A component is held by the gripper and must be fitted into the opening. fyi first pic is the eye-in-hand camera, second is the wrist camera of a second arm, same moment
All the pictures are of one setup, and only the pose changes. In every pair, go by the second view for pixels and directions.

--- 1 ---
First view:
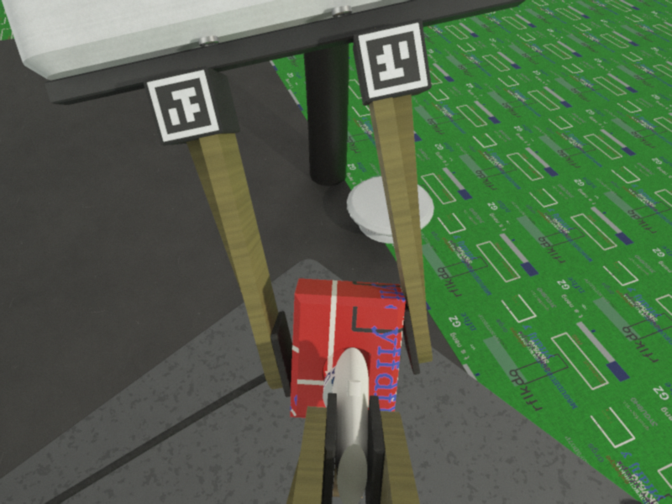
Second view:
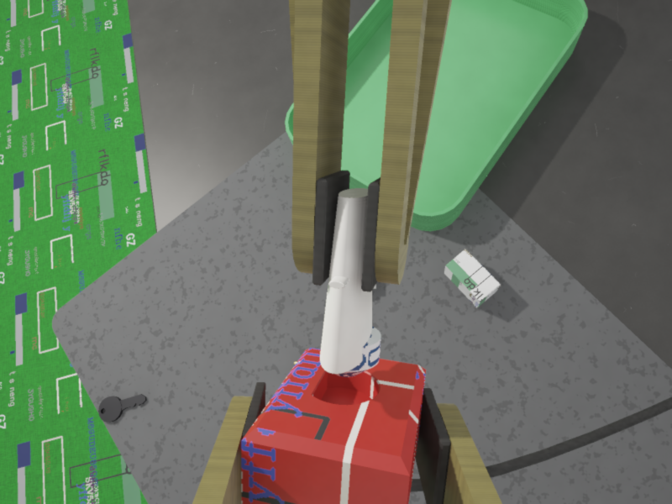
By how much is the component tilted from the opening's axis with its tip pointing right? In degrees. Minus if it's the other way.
0.1
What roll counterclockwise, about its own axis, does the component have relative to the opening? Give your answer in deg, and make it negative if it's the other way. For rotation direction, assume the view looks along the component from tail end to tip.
0.0
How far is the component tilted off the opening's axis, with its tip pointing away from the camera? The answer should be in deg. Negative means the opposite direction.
-0.1
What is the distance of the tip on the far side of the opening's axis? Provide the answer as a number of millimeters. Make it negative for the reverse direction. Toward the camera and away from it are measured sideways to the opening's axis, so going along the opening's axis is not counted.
-0.1

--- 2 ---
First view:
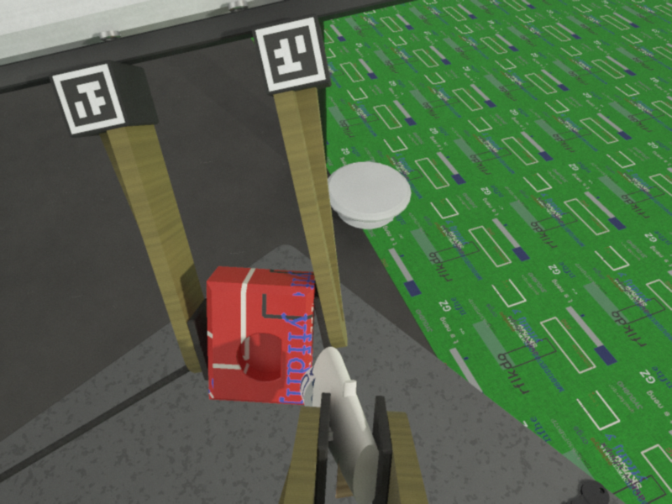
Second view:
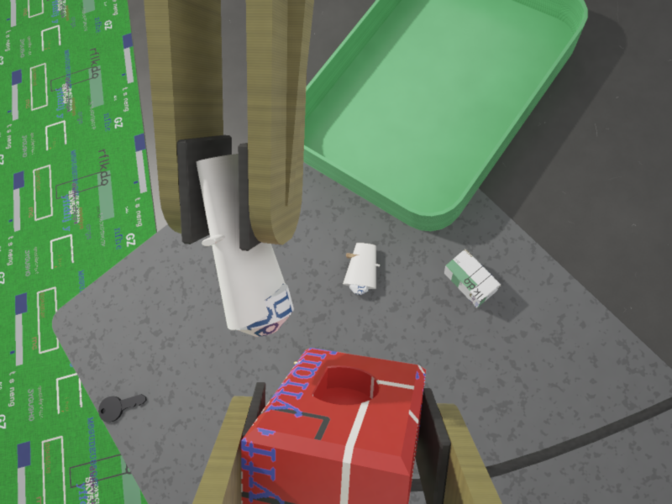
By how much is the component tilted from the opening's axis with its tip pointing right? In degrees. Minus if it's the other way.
15.7
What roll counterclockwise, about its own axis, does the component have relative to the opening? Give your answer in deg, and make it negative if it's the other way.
0.0
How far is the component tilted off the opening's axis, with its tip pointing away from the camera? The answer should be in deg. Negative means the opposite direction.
-4.2
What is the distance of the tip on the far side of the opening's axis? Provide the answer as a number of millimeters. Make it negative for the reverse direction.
4.8

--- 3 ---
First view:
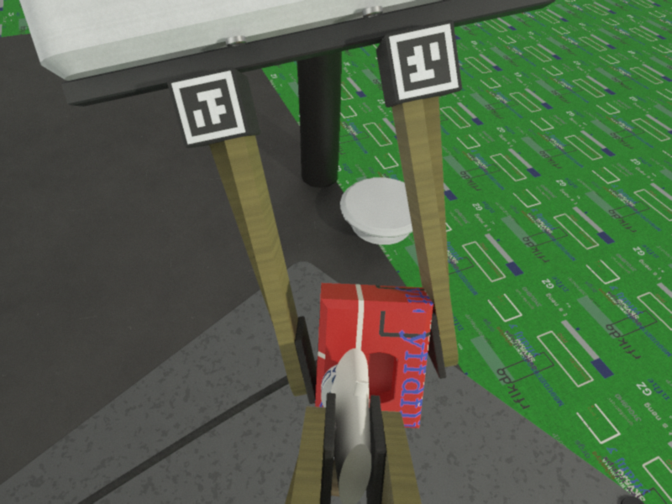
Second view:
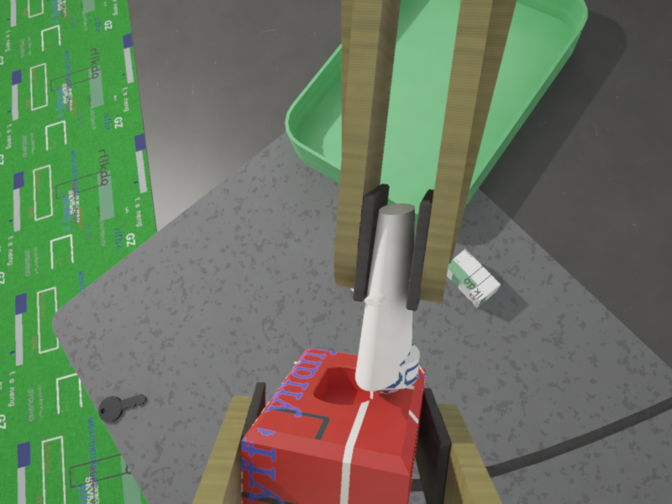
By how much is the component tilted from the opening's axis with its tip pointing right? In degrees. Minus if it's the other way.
0.0
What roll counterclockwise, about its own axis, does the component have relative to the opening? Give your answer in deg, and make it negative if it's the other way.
-7.6
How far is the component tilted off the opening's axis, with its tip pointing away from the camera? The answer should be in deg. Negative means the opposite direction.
0.0
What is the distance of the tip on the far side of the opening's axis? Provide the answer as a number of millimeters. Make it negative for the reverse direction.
-1.3
